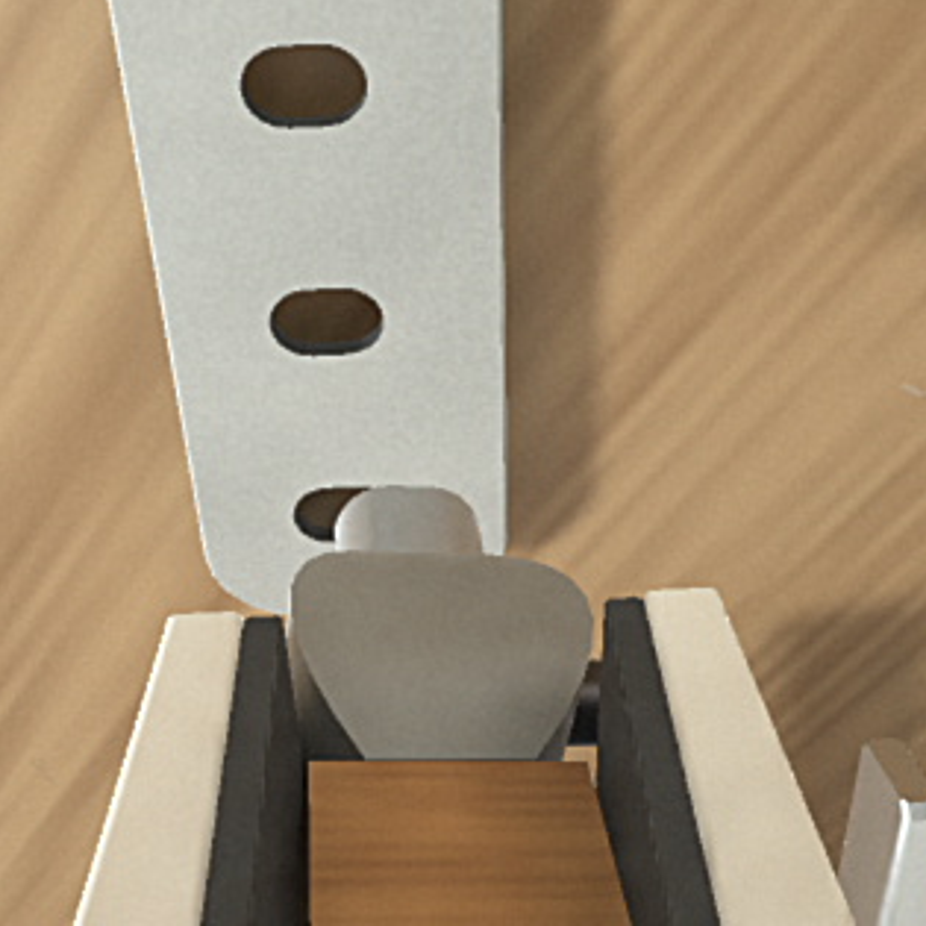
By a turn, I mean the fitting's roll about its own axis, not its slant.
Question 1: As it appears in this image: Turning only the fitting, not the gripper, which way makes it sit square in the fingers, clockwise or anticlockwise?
anticlockwise
